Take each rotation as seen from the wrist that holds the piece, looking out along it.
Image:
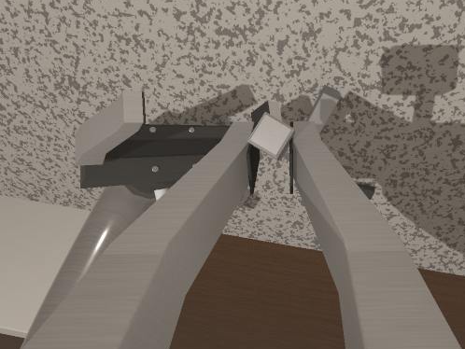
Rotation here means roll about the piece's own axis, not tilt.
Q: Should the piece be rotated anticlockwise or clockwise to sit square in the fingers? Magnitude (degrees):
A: Anticlockwise, 31°

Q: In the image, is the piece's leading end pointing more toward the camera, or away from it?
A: Away

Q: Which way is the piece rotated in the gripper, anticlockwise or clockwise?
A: Clockwise
